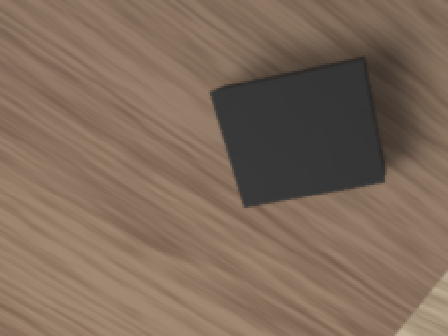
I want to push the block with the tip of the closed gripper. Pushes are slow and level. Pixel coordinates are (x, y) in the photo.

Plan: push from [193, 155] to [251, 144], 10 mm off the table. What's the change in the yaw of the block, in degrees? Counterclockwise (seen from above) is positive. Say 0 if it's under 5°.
0
